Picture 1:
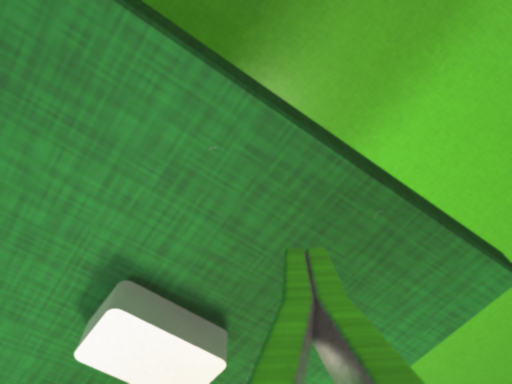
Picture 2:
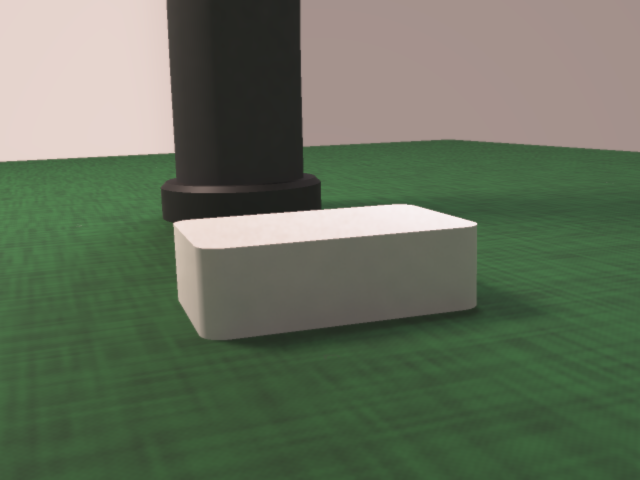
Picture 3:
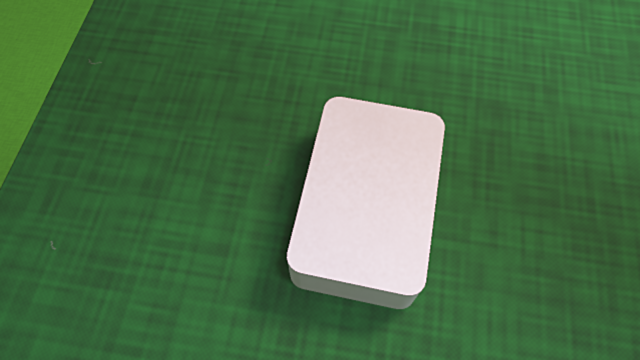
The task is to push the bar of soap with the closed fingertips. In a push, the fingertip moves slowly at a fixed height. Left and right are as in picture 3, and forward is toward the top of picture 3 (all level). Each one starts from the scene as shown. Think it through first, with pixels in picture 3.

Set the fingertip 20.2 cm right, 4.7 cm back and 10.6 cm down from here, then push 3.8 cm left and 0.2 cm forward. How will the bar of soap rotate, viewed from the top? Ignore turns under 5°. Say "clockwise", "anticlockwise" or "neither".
Center of mass: (368, 198)
Path: (460, 294) to (364, 289)
Looking along the push, its line passes 4.0 cm left of the center of mass.
Pushing on the left turns it clockwise.
Answer: clockwise

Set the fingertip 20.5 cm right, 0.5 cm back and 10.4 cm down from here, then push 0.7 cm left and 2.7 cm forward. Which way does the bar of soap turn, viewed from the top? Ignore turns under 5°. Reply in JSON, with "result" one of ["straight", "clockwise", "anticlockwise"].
Center of mass: (368, 198)
Path: (457, 196) to (435, 141)
Looking along the push, its line passes 3.6 cm right of the center of mass.
Pushing on the right turns it counterclockwise.
Answer: {"result": "anticlockwise"}

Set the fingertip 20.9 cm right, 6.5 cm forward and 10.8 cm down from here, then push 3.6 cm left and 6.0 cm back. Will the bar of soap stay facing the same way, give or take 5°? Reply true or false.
Center of mass: (368, 198)
Path: (447, 71) to (380, 178)
The line of the push goes through the center of mass.
That leaves almost no lever to turn it.
Answer: true

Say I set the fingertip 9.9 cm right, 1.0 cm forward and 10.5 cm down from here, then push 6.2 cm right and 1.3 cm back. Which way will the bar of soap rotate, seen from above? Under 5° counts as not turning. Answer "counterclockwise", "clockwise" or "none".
Center of mass: (368, 198)
Path: (214, 166) to (355, 193)
The line of the push goes through the center of mass.
That leaves almost no lever to turn it.
Answer: none

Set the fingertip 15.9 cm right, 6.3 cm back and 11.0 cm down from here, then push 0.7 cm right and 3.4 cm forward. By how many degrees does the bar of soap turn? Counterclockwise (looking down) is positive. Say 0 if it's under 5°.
Center of mass: (368, 198)
Path: (353, 338) to (368, 252)
Looking along the push, its line passes 0.4 cm right of the center of mass.
That leaves almost no lever to turn it.
Answer: 0
